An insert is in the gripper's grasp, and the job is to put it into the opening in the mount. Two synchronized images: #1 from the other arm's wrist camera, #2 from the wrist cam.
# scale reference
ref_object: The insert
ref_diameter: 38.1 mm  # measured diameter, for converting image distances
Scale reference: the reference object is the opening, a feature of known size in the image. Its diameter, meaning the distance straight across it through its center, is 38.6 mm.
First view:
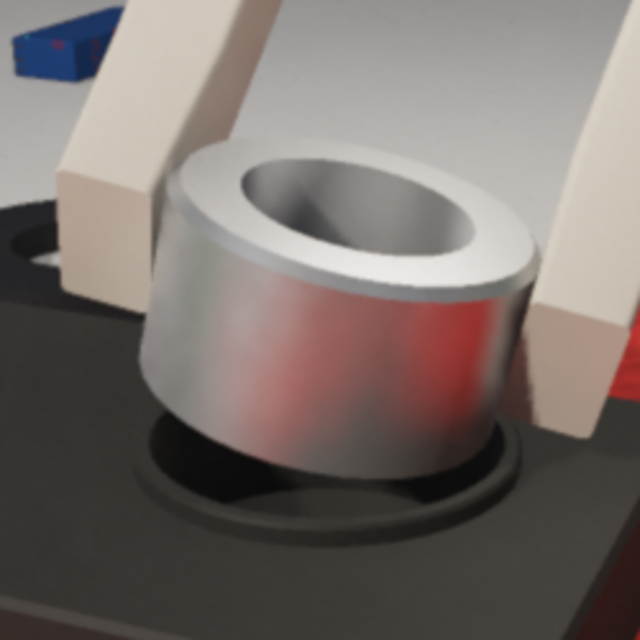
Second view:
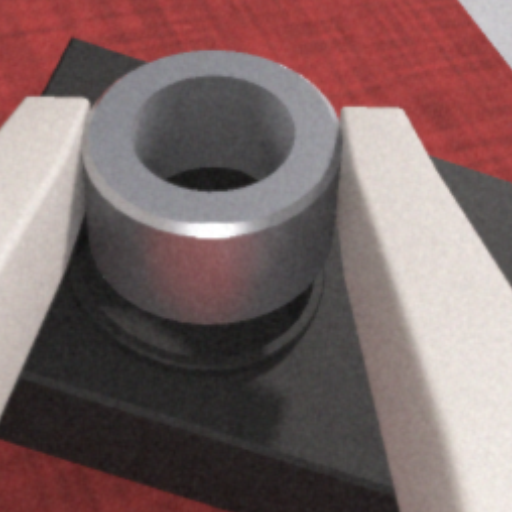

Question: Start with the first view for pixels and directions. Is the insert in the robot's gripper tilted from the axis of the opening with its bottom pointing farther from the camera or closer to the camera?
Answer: Farther
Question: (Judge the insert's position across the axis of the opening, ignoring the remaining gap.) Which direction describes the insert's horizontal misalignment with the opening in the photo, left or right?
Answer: Left
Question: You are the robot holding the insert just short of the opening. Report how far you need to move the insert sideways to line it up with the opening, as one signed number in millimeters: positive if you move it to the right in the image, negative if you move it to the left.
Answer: +0.9 mm
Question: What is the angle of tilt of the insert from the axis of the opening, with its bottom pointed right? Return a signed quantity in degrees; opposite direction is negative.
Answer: -12
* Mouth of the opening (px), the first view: (327, 436)
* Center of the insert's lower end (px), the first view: (318, 382)
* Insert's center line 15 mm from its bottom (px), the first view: (348, 252)
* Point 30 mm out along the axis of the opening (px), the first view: (327, 161)
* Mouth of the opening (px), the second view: (198, 250)
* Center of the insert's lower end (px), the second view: (212, 222)
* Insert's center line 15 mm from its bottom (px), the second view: (213, 155)
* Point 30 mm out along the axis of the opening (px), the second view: (242, 123)
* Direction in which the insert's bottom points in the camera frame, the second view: [-0.07, 0.79, 0.62]
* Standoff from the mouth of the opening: 6.5 mm
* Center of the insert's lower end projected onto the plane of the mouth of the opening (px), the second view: (203, 248)
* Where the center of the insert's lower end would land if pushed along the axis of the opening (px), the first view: (318, 437)
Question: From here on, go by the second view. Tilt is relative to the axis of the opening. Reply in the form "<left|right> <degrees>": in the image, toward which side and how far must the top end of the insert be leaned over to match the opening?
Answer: right 12
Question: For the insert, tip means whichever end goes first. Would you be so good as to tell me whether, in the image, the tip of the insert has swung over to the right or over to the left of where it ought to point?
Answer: It has swung 12° over to the right.
